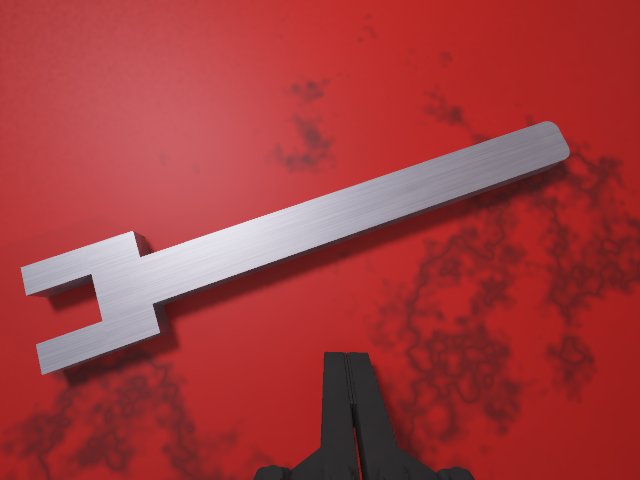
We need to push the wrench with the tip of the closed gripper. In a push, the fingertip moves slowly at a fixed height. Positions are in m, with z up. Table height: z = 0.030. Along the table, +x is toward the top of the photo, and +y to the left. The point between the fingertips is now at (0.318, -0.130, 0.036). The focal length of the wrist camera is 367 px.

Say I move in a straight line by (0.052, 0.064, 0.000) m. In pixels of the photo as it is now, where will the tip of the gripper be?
(178, 223)

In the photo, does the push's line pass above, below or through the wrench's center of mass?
Below it

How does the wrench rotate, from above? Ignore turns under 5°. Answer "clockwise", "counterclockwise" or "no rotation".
clockwise
